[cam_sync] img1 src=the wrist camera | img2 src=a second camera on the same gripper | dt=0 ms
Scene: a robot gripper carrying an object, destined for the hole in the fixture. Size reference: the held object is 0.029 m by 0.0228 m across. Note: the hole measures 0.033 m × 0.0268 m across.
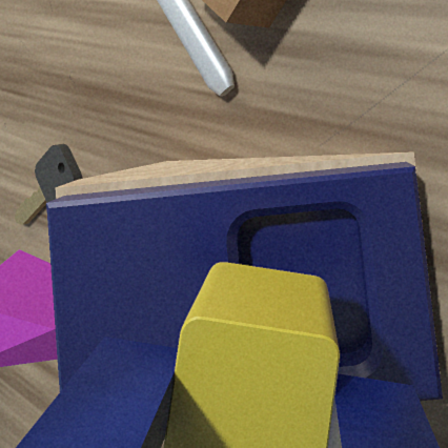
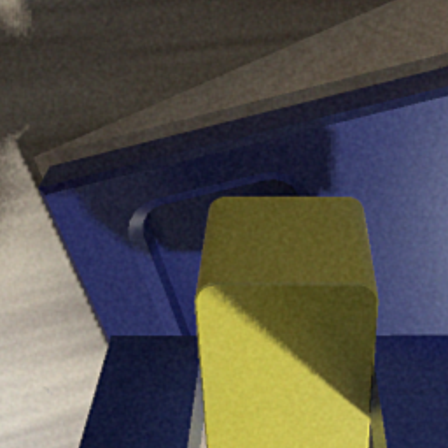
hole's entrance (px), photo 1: (304, 293)
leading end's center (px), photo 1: (259, 346)
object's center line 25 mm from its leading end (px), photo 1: (247, 430)
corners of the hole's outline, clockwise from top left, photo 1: (233, 220), (358, 208), (376, 368), (248, 380)
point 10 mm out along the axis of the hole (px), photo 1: (305, 313)
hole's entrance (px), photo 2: (240, 287)
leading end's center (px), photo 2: (286, 284)
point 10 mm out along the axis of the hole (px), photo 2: (238, 318)
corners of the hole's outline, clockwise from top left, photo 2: (132, 216), (294, 178), (337, 349), (195, 379)
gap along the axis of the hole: 11.2 mm
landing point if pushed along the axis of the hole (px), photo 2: (286, 250)
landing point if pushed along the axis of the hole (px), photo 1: (262, 321)

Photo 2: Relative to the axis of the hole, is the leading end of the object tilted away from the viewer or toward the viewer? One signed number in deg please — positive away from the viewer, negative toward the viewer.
0.0

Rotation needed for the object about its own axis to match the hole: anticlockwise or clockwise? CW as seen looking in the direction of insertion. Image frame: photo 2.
anticlockwise

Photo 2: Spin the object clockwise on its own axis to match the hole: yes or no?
no

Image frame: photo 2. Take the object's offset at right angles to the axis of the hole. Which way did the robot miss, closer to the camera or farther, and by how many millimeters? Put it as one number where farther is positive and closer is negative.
-7.2 mm

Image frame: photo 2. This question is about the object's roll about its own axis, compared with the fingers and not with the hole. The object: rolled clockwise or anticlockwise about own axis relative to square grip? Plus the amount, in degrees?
0.0°

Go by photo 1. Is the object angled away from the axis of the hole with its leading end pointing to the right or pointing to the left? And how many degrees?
0.0°
